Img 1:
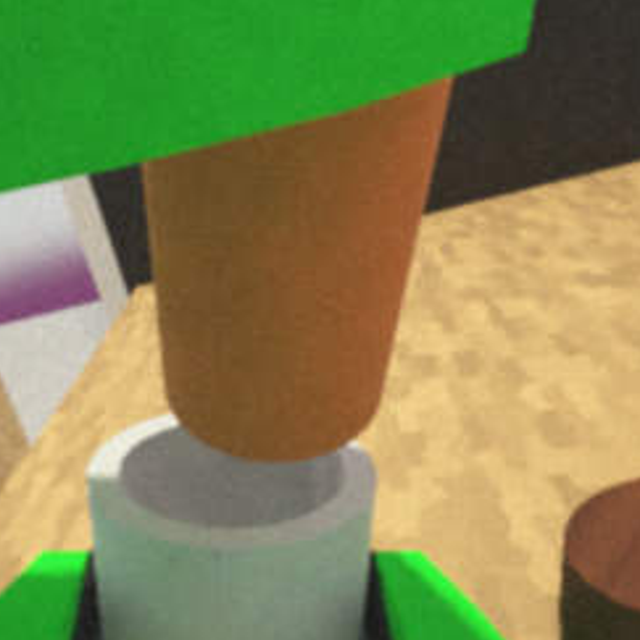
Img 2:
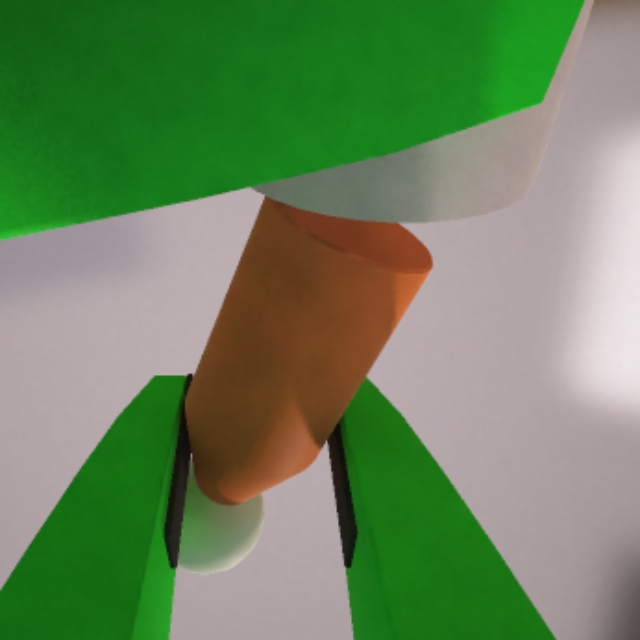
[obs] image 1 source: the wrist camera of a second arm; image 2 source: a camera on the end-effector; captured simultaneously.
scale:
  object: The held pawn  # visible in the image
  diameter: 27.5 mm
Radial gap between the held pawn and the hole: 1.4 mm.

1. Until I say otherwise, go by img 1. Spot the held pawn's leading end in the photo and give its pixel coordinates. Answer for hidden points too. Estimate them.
(272, 382)

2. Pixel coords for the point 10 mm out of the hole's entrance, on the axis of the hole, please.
(231, 397)

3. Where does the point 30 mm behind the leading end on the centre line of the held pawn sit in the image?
(286, 157)

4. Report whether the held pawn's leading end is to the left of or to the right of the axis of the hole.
Right

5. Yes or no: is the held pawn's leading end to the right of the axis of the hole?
Yes

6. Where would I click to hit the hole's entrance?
(231, 466)

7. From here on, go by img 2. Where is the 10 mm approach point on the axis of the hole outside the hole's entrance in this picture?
(367, 224)

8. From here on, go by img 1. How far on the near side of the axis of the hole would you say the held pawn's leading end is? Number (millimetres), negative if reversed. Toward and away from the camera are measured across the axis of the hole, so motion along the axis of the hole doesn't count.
-0.3

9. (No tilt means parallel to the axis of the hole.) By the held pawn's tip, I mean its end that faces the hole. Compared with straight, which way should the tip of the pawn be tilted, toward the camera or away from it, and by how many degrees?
Toward the camera, 22°

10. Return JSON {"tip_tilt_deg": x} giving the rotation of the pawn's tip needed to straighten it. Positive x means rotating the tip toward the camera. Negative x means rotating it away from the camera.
{"tip_tilt_deg": 22}

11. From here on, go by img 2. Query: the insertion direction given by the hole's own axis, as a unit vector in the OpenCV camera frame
[-0.01, -0.80, -0.60]

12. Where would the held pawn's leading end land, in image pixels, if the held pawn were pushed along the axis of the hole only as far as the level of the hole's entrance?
(360, 142)

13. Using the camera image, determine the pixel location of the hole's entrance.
(376, 155)

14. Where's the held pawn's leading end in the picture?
(352, 221)

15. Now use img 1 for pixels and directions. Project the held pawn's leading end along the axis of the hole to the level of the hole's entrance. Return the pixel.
(270, 465)
